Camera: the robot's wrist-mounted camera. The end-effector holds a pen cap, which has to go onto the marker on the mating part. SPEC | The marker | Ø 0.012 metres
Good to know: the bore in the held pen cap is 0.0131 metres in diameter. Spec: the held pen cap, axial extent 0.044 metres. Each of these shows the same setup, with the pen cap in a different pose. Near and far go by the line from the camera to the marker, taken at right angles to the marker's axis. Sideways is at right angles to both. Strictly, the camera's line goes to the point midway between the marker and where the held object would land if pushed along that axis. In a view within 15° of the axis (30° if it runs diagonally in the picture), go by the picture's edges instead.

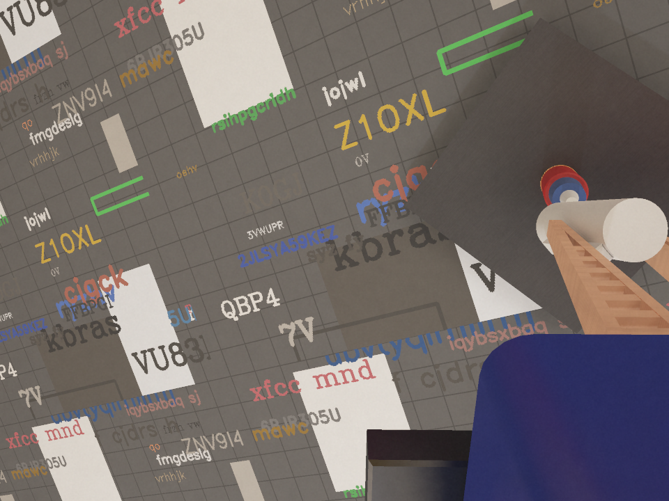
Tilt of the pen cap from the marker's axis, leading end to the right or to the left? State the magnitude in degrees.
left, 18°

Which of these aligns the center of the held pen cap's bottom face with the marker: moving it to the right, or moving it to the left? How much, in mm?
right, 3.4 mm
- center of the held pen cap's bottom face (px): (559, 226)

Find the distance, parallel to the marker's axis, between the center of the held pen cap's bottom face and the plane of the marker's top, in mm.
Unclear when looking along the axis: about 4 to 24 mm. A look from the side would help.

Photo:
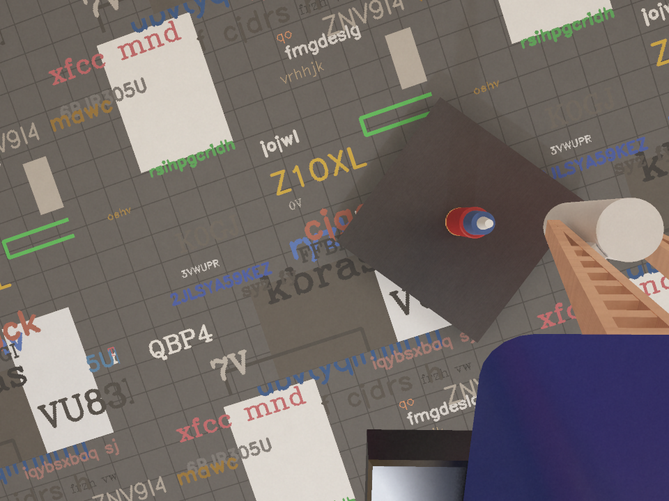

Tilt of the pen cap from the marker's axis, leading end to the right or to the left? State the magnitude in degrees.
right, 3°

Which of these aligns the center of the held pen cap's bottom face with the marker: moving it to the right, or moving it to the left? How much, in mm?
left, 9.0 mm
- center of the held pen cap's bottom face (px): (567, 226)

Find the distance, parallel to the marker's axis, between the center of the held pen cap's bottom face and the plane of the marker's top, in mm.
Unclear when looking along the axis: about 61 to 87 mm. A look from the side would help.

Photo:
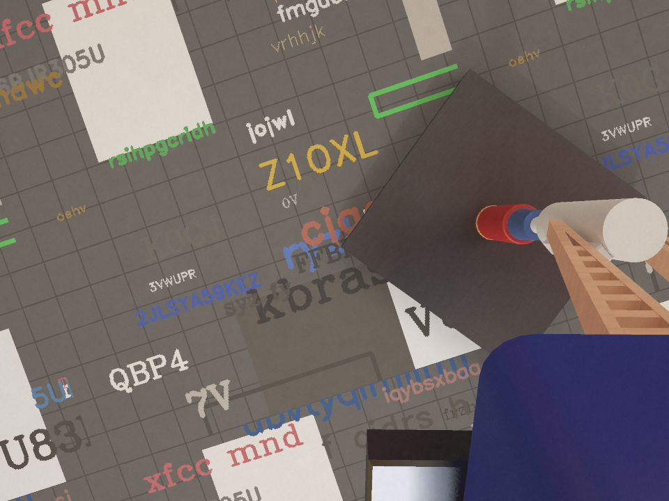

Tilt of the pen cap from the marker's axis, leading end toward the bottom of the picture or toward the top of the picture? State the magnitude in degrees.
0°

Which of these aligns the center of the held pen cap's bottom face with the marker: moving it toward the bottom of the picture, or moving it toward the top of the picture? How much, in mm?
0.0 mm
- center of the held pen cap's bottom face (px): (559, 226)
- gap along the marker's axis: 7.3 mm

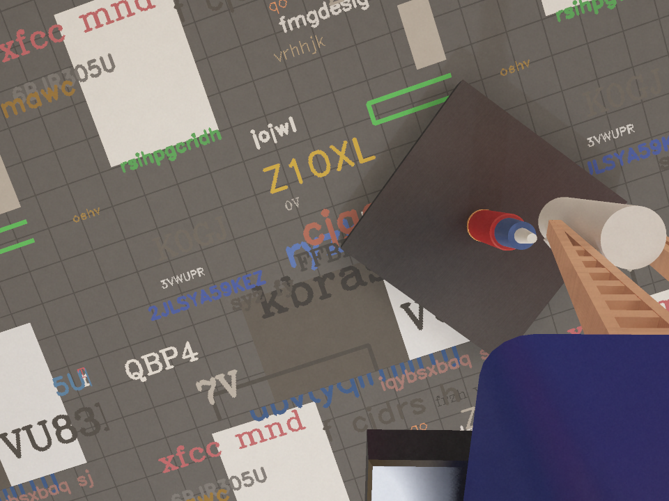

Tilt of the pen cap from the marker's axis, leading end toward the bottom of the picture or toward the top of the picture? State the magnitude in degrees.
up, 2°

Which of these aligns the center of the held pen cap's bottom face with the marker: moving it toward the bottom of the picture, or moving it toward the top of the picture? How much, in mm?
down, 7.8 mm
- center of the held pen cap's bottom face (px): (562, 221)
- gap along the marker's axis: 23.5 mm

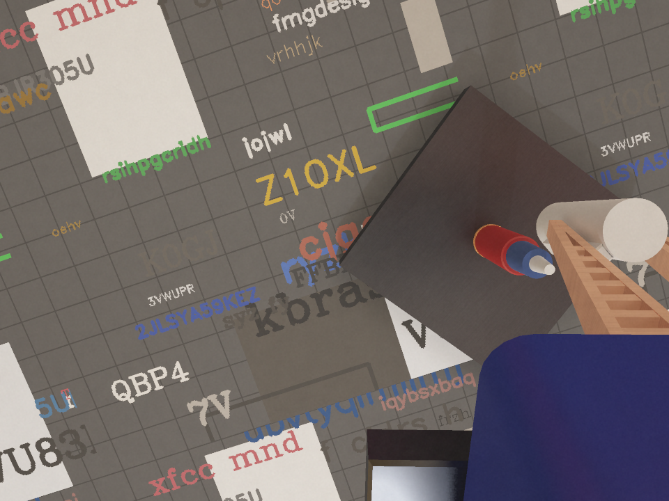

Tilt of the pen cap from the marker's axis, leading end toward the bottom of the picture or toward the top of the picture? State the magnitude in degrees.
down, 4°

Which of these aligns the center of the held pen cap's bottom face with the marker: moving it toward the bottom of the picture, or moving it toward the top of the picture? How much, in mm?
down, 14.3 mm
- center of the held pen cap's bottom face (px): (559, 226)
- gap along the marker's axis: 7.2 mm

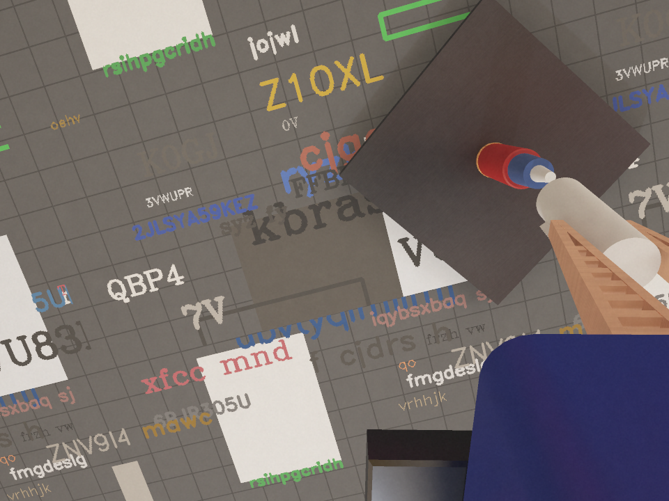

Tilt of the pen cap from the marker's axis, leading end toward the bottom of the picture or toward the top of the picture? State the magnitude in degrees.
up, 11°

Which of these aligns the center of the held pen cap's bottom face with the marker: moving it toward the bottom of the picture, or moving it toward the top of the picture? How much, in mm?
up, 5.8 mm
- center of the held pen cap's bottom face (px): (560, 200)
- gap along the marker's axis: 11.4 mm

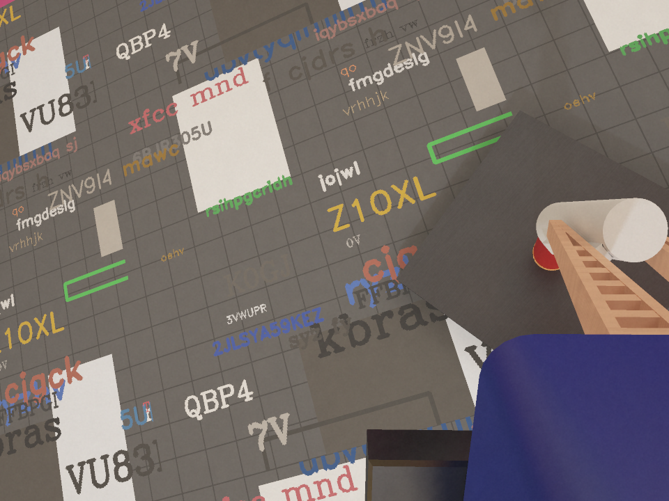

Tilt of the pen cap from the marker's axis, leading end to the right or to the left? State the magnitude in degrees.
left, 20°

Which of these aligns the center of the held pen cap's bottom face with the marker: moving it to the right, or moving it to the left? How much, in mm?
right, 1.8 mm
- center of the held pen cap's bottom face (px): (559, 226)
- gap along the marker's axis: 4.4 mm

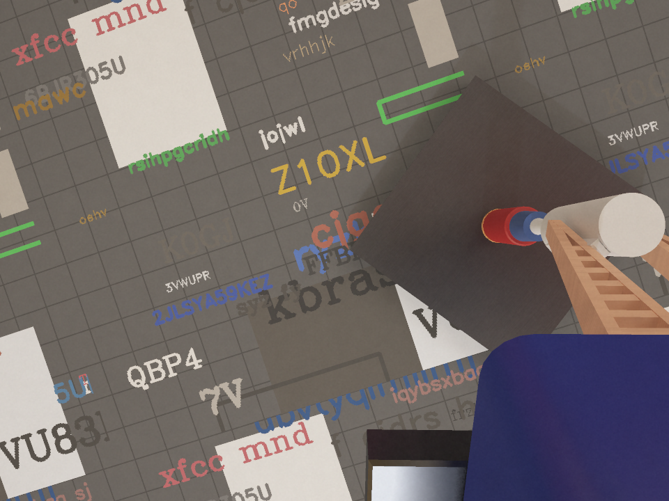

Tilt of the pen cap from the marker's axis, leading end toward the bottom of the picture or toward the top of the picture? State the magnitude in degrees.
down, 2°

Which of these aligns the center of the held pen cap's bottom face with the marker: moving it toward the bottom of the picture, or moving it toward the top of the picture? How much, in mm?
up, 1.0 mm
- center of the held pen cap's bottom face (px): (564, 230)
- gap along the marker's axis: 11.5 mm
